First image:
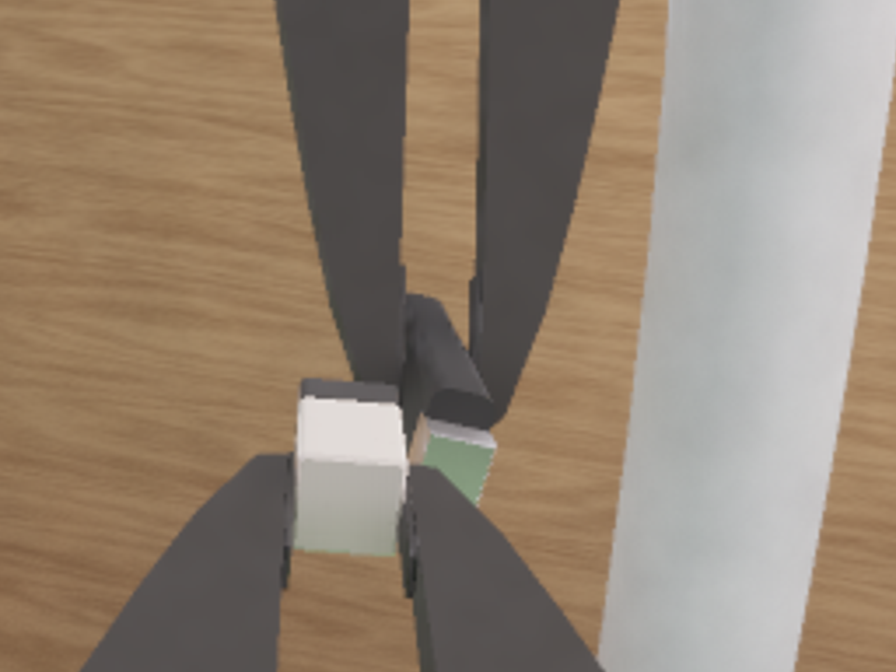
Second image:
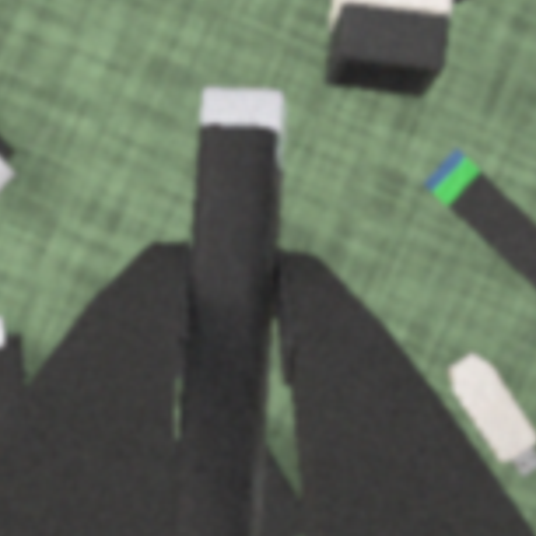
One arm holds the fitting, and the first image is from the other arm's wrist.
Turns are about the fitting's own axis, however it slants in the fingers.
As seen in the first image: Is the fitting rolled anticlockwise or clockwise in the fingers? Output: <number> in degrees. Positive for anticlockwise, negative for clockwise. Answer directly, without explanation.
-10
